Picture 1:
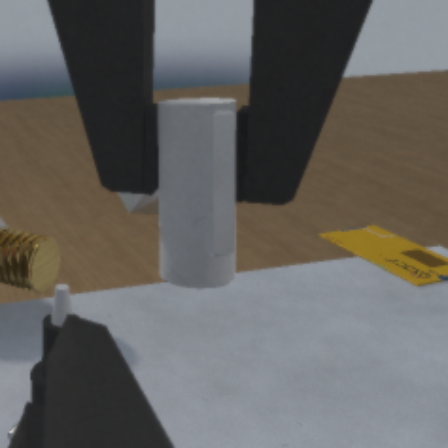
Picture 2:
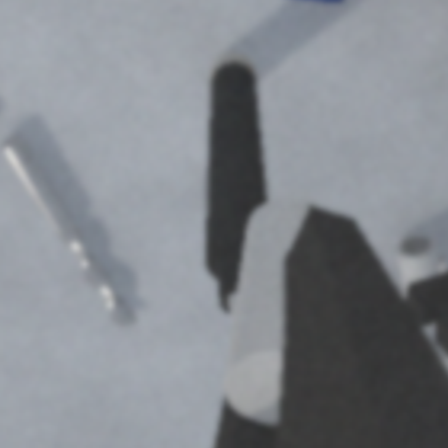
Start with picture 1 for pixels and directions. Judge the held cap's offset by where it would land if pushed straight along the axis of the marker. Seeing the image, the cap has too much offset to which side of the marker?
The right

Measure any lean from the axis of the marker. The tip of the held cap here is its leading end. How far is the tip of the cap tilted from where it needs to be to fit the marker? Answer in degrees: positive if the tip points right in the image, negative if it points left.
+2°

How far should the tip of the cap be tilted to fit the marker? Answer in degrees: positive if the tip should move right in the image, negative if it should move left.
-2°

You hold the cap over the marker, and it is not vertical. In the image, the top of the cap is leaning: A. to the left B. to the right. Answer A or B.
A

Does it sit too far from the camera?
No.

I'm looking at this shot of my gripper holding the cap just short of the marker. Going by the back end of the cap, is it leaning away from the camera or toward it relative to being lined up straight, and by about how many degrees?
Away from the camera, 7°
